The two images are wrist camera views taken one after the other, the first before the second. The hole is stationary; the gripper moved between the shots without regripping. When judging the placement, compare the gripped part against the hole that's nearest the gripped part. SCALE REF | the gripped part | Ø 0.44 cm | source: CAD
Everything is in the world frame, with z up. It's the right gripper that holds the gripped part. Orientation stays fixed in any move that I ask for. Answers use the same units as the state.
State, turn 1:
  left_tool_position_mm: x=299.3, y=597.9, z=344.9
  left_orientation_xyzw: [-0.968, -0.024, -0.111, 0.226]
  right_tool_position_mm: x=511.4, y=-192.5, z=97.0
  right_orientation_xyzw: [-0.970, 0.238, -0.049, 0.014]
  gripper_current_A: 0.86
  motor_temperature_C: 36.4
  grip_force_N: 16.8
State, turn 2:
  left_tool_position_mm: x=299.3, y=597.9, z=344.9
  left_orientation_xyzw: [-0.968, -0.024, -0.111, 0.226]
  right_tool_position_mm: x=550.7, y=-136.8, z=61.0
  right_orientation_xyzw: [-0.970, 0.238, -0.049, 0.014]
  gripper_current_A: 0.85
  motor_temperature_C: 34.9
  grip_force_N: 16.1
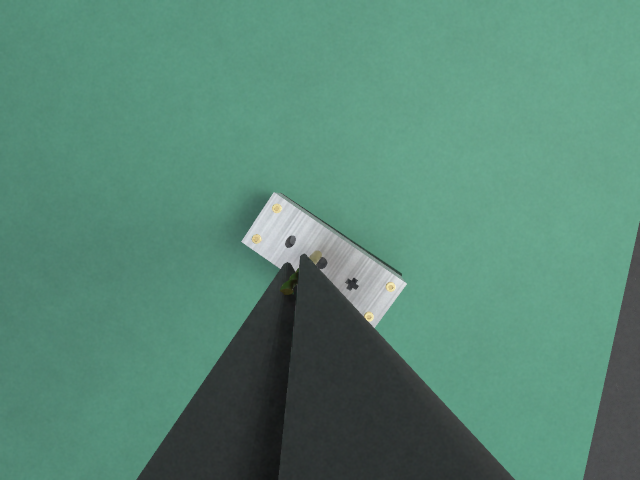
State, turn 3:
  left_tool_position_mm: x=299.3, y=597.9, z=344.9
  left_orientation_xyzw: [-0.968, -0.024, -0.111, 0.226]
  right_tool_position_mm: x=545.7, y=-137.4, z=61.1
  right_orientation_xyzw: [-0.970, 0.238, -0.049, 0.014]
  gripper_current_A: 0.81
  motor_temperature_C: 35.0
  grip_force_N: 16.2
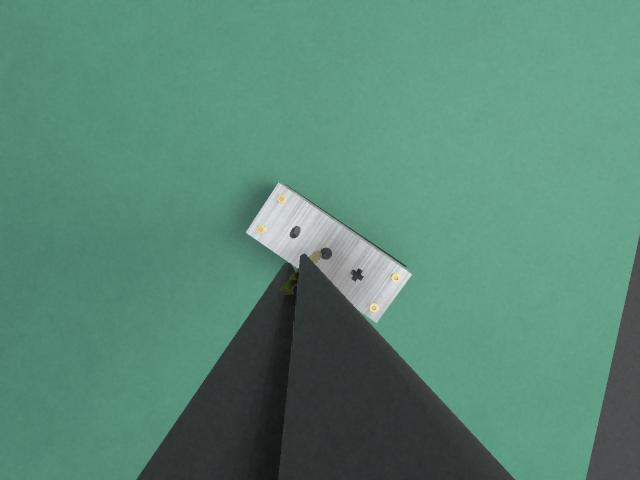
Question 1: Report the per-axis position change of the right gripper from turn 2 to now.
x=-5.0, y=-0.6, z=0.1
